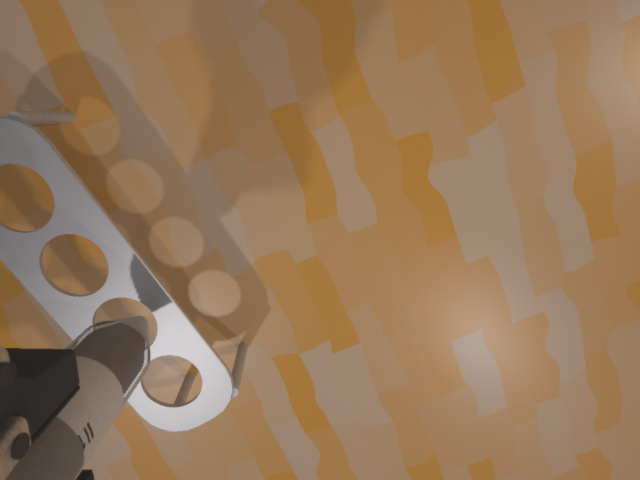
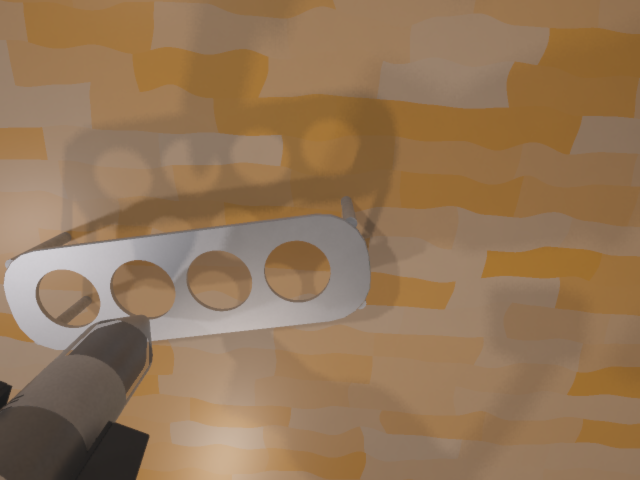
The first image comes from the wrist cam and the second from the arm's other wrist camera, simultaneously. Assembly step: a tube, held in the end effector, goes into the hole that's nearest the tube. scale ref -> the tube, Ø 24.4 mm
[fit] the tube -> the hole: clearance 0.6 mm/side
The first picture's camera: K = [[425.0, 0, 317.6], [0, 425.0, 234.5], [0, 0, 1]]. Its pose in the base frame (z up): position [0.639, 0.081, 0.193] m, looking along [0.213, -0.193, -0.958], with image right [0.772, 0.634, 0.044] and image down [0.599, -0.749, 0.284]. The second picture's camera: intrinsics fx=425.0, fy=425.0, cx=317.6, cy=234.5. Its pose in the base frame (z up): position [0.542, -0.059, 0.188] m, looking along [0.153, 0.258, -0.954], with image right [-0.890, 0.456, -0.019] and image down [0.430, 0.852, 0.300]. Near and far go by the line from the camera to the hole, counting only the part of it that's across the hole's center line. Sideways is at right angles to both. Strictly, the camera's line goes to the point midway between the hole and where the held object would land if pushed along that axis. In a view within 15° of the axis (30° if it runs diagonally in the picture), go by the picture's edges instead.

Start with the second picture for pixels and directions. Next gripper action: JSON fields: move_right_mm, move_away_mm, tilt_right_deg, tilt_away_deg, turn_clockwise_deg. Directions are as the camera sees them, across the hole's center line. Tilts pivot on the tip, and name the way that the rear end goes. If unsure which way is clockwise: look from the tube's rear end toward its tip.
{"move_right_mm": -7.7, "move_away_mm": -6.5, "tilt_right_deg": 0, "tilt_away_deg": 2, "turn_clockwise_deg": 0}
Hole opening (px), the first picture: (125, 326)
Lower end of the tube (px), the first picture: (140, 322)
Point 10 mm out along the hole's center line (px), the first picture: (114, 339)
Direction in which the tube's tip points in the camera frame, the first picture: [-0.01, -0.27, 0.96]
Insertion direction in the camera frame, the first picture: [-0.04, -0.28, 0.96]
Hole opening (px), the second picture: (142, 290)
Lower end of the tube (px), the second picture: (141, 321)
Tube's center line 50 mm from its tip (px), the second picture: (69, 408)
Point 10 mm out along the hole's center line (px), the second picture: (131, 302)
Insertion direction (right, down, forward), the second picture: [0.02, -0.30, 0.95]
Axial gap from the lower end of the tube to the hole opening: 6.6 mm
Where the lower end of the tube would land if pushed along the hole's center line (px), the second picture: (148, 313)
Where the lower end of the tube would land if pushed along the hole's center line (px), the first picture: (145, 314)
